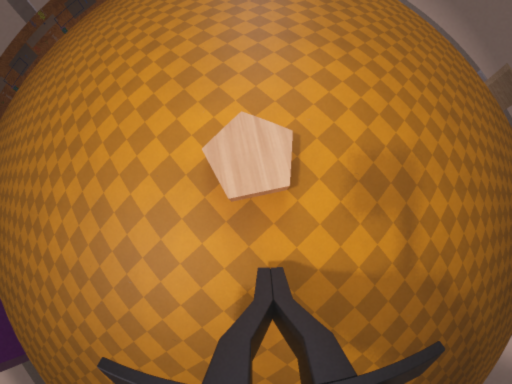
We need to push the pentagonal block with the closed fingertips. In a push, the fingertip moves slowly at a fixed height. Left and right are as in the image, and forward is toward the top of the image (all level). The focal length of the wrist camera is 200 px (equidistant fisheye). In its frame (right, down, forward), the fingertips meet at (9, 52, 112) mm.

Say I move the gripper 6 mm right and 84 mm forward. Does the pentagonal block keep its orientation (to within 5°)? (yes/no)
no
